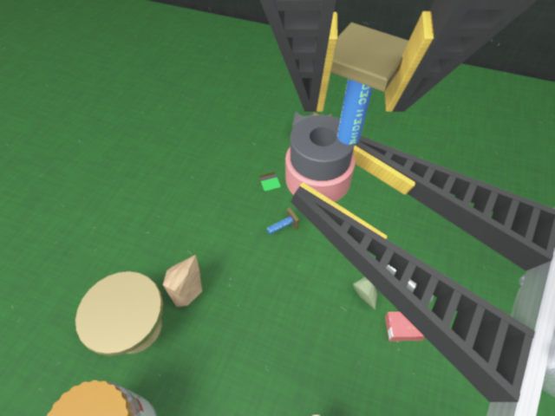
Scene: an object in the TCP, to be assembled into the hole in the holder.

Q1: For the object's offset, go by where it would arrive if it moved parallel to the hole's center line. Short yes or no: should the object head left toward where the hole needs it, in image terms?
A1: Yes
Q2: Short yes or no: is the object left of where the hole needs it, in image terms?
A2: No
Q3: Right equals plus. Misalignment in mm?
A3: 8.8 mm
